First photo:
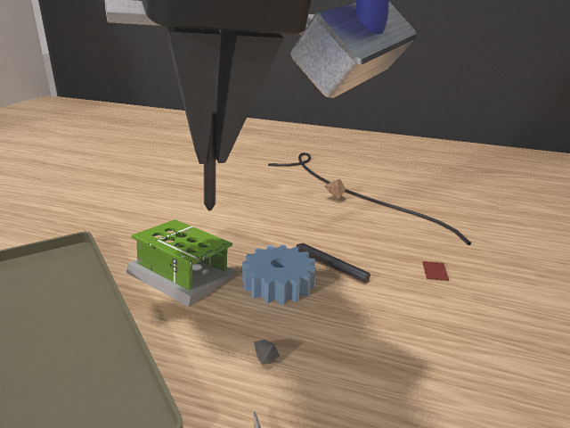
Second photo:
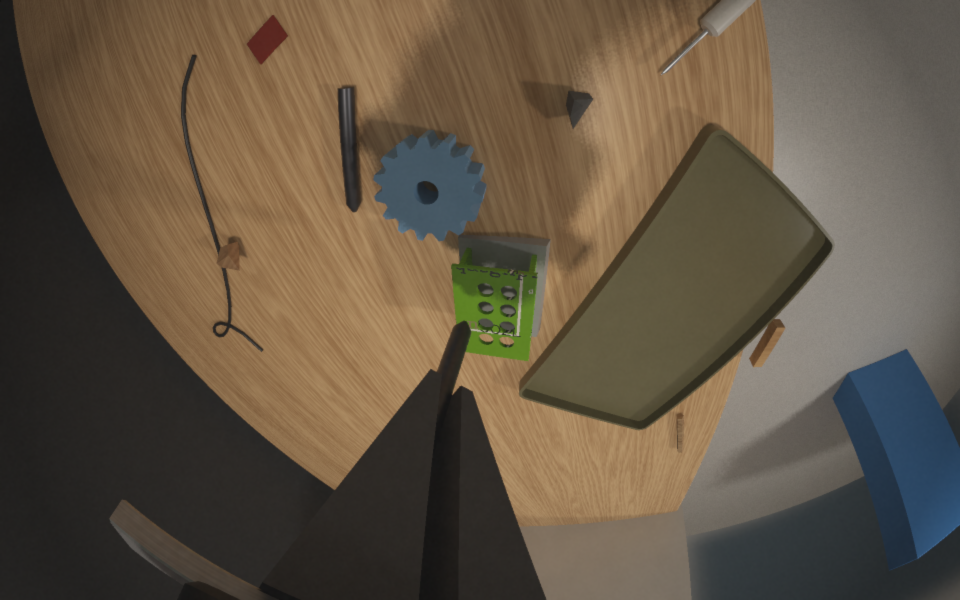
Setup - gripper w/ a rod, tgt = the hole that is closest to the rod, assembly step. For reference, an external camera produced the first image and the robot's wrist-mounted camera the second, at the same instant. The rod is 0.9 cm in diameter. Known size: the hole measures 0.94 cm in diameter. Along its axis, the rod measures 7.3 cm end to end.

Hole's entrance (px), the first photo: (204, 244)
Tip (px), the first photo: (209, 210)
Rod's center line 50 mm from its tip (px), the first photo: (209, 145)
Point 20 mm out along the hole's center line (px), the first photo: (204, 220)
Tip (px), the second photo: (464, 323)
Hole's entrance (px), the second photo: (485, 290)
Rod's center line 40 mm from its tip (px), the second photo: (441, 390)
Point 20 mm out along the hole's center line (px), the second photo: (476, 315)
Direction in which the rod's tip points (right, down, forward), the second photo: [0.20, -0.64, 0.75]
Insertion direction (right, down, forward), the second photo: [0.21, -0.63, 0.75]
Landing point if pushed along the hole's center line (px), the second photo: (477, 287)
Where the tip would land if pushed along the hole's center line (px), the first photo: (209, 243)
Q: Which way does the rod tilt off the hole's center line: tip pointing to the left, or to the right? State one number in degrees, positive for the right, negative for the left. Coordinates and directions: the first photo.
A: 1
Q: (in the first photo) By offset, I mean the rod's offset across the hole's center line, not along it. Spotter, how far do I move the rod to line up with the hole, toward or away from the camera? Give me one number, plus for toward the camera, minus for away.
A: +2 mm
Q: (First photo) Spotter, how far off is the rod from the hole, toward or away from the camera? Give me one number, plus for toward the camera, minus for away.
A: -2 mm
